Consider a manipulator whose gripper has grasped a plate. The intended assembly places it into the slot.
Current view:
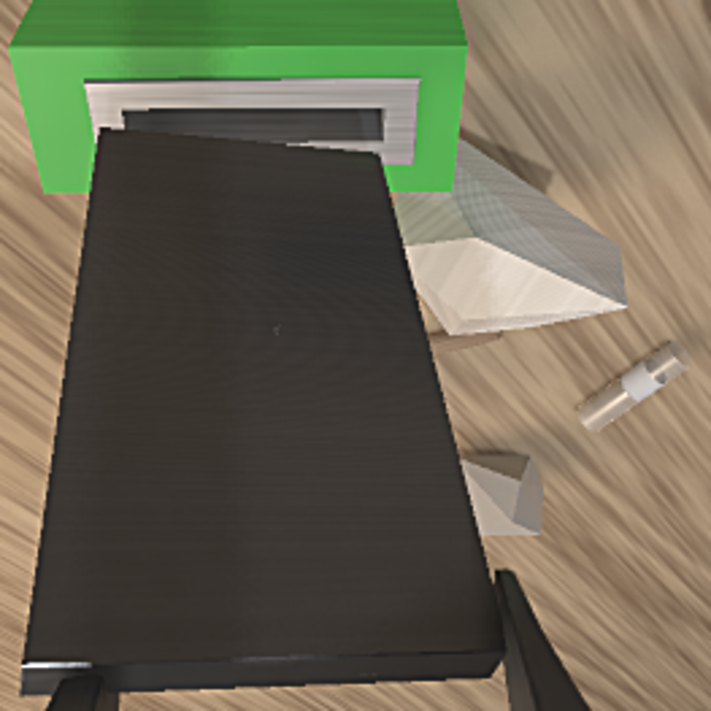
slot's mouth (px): (253, 125)
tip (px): (240, 153)
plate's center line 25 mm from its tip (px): (247, 260)
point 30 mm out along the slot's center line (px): (242, 238)
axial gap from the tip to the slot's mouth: 17.5 mm
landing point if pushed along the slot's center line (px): (247, 93)
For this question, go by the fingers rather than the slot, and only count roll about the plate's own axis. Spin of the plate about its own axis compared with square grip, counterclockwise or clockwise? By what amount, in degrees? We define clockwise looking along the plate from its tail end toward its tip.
13° clockwise
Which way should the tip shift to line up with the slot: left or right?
right
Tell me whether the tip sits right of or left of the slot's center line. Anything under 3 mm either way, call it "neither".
neither
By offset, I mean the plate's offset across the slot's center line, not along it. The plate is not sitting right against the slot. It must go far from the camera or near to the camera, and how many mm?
Far from the camera, by 8.1 mm.
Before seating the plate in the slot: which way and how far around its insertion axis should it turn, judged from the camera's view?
counterclockwise 13°
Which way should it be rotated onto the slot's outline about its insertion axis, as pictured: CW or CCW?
CCW
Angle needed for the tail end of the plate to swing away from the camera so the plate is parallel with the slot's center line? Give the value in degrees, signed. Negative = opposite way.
1
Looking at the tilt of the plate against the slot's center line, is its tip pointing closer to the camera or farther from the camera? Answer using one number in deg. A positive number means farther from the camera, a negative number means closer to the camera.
1
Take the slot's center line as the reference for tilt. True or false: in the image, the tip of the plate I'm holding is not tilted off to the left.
False
